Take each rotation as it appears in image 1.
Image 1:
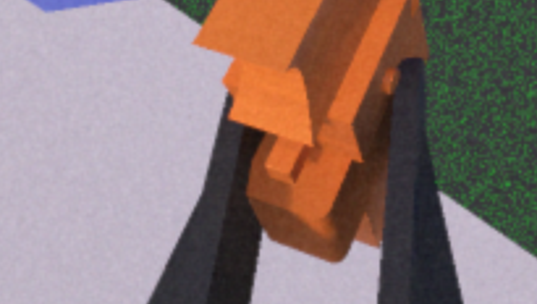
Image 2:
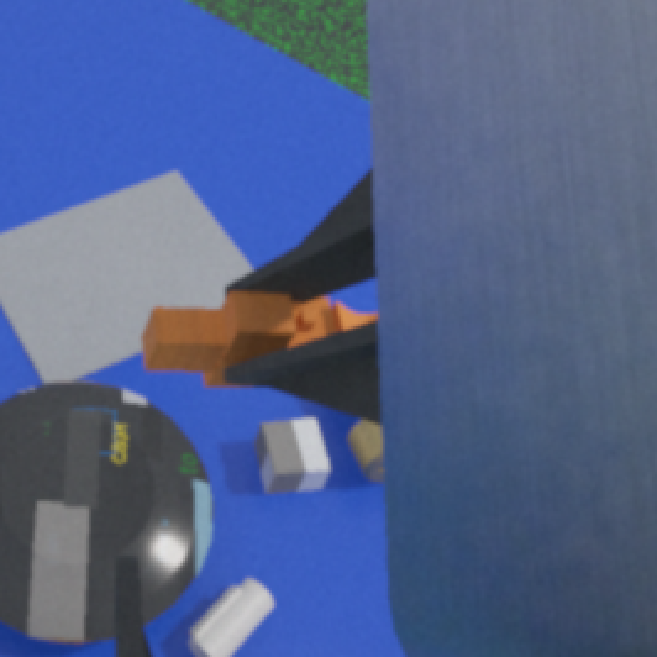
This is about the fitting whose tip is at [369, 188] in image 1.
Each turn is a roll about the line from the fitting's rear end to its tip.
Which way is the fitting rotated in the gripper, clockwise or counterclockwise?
Clockwise
